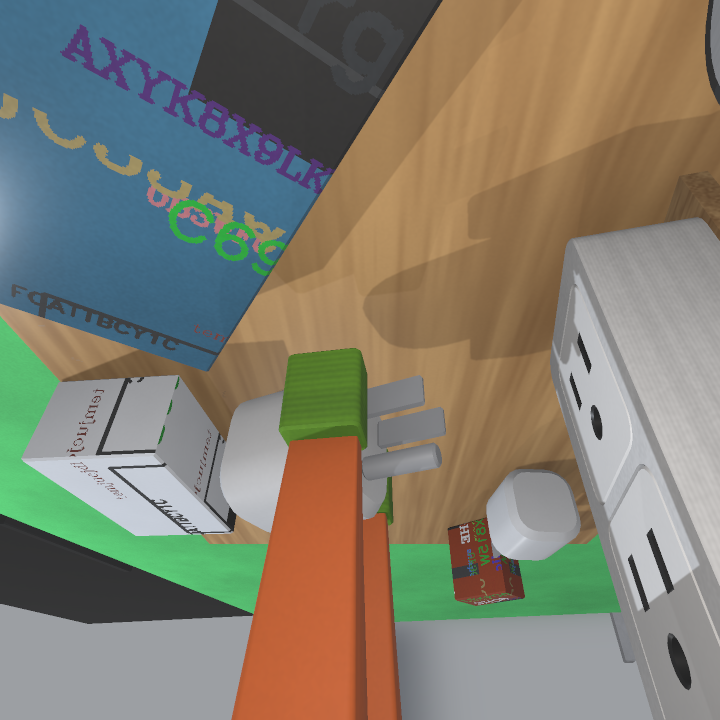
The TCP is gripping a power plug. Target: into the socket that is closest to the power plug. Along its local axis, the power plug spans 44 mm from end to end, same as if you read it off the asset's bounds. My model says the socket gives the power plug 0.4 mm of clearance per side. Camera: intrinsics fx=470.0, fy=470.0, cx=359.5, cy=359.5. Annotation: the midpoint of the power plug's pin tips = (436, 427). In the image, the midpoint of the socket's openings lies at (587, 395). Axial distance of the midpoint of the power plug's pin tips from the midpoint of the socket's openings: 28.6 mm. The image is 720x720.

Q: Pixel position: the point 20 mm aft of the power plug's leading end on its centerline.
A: (346, 447)
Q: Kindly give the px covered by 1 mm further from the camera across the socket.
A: 1.5
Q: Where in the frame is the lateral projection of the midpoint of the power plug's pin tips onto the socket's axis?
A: (434, 412)
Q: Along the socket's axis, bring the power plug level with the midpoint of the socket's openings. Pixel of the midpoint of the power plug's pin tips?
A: (590, 411)
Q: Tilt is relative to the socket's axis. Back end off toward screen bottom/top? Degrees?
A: Toward screen bottom, 6°
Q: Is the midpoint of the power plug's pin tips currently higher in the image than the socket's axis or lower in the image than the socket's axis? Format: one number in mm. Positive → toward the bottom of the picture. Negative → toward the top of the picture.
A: +3.1
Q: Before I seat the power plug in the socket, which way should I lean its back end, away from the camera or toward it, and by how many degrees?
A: Toward the camera, by 12 degrees.
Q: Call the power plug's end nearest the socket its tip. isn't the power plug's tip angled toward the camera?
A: yes
